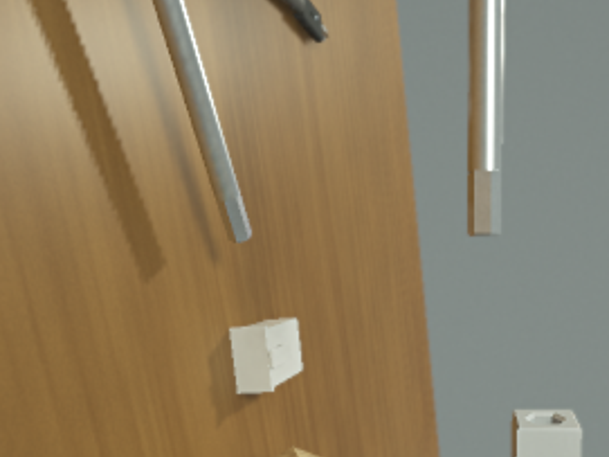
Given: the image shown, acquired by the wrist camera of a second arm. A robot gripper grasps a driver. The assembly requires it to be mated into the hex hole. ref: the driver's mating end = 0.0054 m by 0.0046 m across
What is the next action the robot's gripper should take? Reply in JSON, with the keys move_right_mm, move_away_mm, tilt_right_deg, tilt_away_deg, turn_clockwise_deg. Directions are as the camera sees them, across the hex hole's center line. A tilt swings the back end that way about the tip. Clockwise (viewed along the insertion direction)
{"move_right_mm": 10.8, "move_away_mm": -3.1, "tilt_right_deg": 1, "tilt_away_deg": -8, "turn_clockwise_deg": -11}
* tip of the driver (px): [484, 236]
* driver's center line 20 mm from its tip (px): [484, 106]
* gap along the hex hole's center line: 29.6 mm
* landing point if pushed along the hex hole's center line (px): [481, 410]
